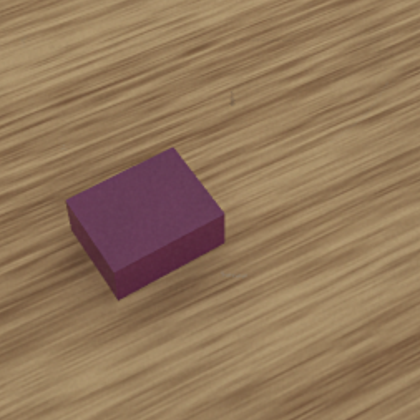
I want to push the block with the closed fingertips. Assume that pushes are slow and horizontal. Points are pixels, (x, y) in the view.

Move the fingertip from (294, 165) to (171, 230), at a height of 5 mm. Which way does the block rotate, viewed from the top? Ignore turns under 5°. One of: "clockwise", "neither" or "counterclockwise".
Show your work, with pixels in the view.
In the view, it goes mostly left.
The center of mass is at (146, 222).
The push's line passes below the center of mass.
Pushing left, below the center of mass, turns it clockwise.
Answer: clockwise
